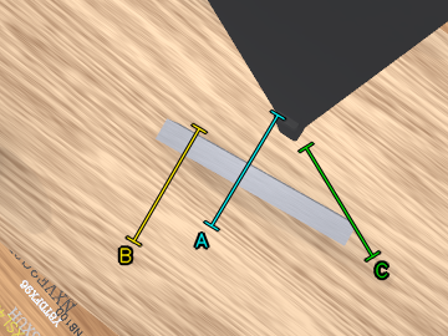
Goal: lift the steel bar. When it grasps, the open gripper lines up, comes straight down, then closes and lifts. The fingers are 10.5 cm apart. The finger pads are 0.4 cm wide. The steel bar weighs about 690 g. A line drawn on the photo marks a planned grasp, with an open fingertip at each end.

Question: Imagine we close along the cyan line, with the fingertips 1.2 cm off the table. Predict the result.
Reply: It's held firmly, and lifts cleanly.
